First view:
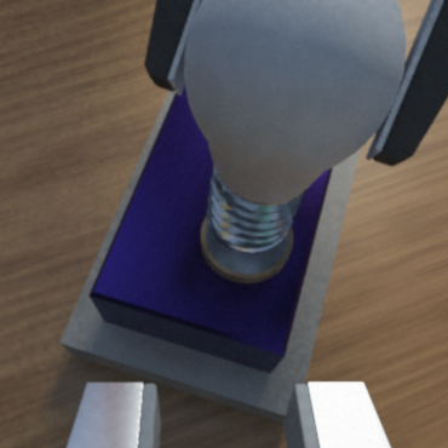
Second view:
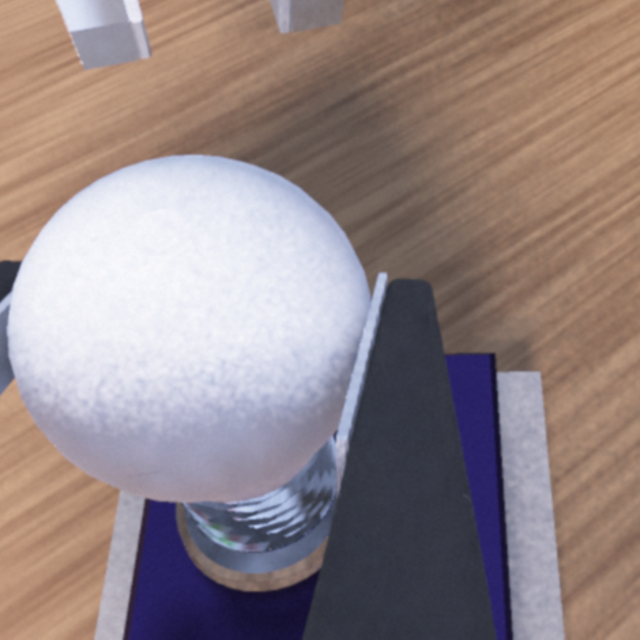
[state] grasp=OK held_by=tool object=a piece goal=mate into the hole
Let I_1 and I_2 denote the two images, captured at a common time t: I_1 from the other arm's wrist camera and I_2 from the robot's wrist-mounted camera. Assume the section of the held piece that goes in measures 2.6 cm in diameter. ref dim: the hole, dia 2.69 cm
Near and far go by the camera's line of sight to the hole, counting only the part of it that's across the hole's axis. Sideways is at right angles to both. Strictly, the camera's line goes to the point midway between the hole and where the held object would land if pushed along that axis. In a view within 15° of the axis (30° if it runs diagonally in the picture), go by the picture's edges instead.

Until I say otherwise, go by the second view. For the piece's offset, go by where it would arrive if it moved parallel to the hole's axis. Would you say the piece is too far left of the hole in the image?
No

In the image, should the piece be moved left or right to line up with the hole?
Left

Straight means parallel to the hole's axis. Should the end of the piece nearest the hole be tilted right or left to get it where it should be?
left

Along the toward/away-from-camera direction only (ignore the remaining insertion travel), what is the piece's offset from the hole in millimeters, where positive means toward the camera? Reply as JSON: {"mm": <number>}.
{"mm": 1}

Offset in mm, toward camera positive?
1 mm

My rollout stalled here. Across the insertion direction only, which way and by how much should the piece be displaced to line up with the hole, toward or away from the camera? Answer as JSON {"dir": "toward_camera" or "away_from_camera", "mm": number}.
{"dir": "away_from_camera", "mm": 1}

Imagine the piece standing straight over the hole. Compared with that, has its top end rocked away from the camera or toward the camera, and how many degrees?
Toward the camera, 5 degrees.

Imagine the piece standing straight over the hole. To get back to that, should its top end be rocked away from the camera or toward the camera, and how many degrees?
Away from the camera, 5 degrees.
